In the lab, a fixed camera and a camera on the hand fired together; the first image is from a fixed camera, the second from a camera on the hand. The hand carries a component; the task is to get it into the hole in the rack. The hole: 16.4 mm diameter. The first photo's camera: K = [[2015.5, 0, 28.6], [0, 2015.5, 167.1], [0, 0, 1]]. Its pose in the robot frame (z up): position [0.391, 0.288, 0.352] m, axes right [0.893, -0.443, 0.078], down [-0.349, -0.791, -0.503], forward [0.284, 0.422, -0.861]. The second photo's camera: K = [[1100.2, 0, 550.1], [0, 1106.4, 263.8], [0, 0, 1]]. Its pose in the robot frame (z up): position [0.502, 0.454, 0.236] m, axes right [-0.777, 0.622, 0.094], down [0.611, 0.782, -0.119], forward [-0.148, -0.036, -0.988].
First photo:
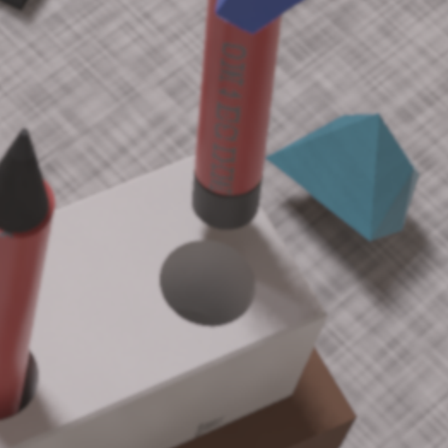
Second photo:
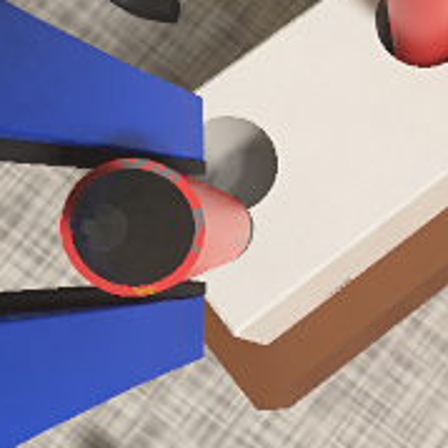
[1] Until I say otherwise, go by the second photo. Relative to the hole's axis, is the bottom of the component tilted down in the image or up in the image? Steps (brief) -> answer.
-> Bottom at x=216, y=228
50 mm back along its center line: x=180, y=227
If it were straight, that would be at x=125, y=160
The difference has a component of 65.2 px down in the image
At about 8.79 px/mm, that's 65.2 / 8.79 = 7.4 mm
Its top leans asin(7.4 / 50) = 9° that way, so its bottom points up in the image
Final answer: up
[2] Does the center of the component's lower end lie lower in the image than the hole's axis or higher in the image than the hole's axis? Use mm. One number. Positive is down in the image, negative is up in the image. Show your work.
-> Bottom at x=216, y=228, hole at x=227, y=164
Gap along the axis ≈ 6.2 mm
Pushed straight in, it lands at x=224, y=233
Its miss has a component of 69.2 px down in the image
Scale that way ≈ 6.06 px/mm
Offset = 69.2 / 6.06 = 11.4 mm
Final answer: 11.4
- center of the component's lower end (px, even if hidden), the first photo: x=224, y=207
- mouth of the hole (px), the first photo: x=207, y=282
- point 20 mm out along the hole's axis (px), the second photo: x=200, y=136
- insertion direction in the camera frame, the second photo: [-0.09, 0.12, 0.99]
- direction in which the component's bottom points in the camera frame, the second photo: [-0.21, -0.03, 0.98]
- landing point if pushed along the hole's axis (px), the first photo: x=219, y=224
